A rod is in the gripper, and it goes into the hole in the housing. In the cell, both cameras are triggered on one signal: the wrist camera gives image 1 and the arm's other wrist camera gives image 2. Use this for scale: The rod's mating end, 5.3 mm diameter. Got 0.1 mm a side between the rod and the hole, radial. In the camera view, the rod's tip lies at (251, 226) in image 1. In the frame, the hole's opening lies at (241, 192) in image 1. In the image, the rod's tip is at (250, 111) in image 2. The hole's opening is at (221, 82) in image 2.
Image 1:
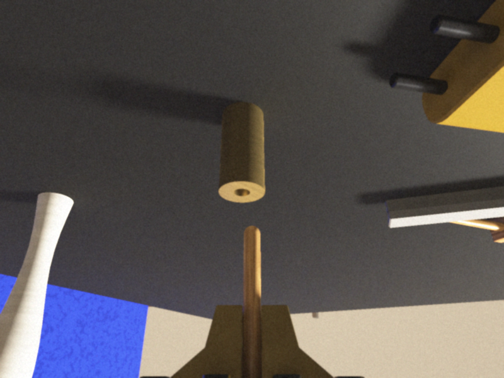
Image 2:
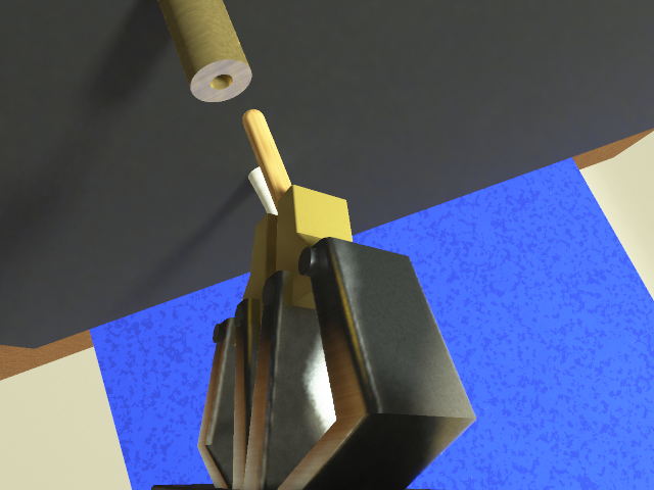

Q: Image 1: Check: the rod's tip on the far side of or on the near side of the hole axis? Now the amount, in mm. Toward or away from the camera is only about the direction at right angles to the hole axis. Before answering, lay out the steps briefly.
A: Image 1: tip at (251, 226), hole at (241, 192)
Image 2: tip at (250, 111), hole at (221, 82)
Let g be the gap along the axis, d the offset away from image 1's camera, and s the offset to the right in image 1
s ≈ 3.4 mm
In image 1 it looks 11.0 mm out along the axis: 0.89 g + 0.45 d - 0.01 s = 11.0
In image 2 it looks 3.7 mm across the axis (right is positive): 0.84 d + 0.55 s = 3.7
Solving: g = 11.3 mm, d = 2.2 mm
So: 2.2 mm to the far side
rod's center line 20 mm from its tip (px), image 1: (251, 289)
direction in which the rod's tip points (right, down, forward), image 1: [0.00, -0.89, 0.46]
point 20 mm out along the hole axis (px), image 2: (248, 151)
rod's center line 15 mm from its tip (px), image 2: (271, 166)
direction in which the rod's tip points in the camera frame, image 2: [-0.37, -0.90, 0.23]
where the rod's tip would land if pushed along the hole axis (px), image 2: (234, 72)
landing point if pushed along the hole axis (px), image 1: (251, 195)
